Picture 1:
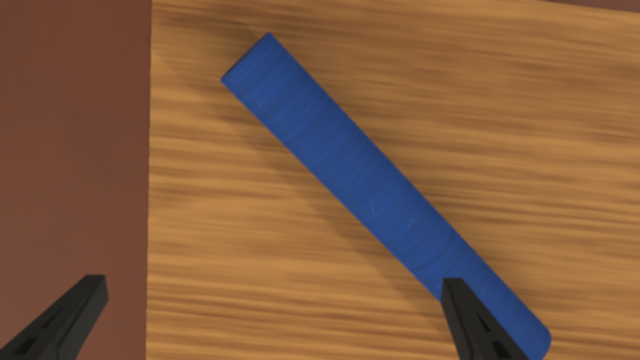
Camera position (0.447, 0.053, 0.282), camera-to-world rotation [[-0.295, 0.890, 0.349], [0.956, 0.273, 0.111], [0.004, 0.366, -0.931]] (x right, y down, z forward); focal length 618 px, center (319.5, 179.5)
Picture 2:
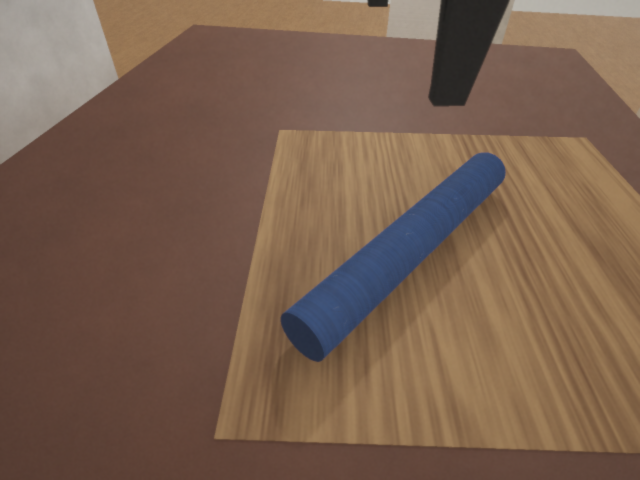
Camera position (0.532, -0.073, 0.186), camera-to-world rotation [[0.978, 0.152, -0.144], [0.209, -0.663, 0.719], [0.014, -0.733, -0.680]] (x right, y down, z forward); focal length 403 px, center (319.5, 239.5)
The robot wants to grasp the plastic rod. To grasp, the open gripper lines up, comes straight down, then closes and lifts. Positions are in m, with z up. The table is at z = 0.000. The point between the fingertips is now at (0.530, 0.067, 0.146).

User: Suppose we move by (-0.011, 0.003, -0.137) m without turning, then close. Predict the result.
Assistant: It swings in the fingers, since they grip too far from its center of mass.

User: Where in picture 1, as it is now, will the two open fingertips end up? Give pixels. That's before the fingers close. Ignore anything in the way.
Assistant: (213, 108) and (399, 110)

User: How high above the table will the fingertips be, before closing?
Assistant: 0.008 m

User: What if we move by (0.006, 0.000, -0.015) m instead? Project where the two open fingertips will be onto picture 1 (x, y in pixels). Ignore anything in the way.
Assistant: (120, 276) and (424, 278)

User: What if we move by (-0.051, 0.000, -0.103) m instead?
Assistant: (216, 33) and (439, 36)

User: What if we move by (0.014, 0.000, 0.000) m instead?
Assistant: (98, 330) and (422, 332)

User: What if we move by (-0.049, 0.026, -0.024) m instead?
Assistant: (264, 112) and (581, 116)
